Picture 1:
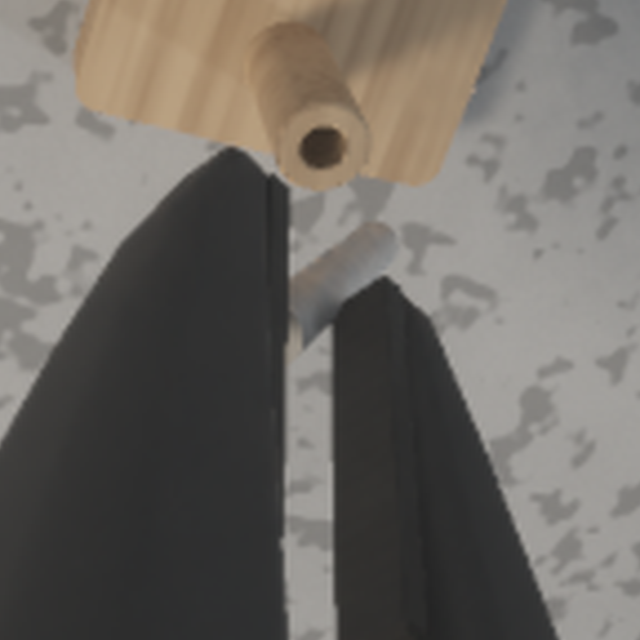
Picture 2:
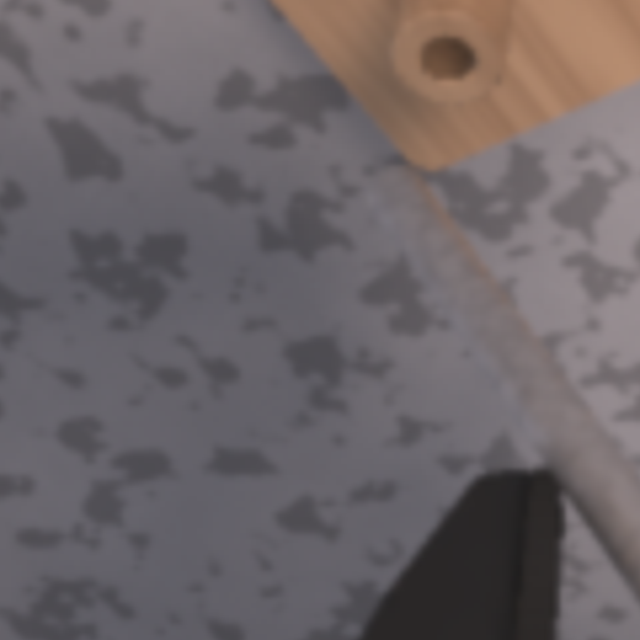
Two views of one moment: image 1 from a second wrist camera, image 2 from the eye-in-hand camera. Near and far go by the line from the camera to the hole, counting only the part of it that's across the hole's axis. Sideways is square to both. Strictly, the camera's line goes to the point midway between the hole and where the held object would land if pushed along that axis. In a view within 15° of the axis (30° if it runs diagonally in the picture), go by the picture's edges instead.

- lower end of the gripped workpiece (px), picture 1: (375, 244)
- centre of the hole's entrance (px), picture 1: (323, 148)
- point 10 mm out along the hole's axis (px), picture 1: (343, 195)
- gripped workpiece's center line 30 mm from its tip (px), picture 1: (309, 301)
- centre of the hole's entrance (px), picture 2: (448, 60)
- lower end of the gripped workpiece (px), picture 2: (393, 187)
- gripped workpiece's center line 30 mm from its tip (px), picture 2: (587, 464)
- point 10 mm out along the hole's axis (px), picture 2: (435, 136)
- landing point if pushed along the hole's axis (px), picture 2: (418, 60)
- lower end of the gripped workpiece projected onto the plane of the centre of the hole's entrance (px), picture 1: (339, 164)
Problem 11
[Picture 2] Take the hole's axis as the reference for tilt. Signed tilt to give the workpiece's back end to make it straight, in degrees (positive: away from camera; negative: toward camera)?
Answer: +8.0°
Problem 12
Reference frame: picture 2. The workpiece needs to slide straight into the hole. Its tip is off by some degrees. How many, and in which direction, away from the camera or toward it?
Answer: 8.0 degrees, away from the camera.
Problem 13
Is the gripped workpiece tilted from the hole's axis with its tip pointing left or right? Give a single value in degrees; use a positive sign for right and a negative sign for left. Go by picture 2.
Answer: -29.6
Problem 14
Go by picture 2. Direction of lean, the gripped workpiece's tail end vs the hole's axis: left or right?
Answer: right
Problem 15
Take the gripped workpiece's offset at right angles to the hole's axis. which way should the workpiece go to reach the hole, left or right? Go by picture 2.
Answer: right
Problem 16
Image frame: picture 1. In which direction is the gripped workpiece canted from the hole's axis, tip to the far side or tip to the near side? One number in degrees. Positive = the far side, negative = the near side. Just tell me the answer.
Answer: 28.7
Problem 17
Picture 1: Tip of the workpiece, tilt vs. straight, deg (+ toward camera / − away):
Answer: -28.7°
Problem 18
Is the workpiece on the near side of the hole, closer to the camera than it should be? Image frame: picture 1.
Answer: No
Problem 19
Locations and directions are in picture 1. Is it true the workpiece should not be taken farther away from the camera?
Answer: Yes
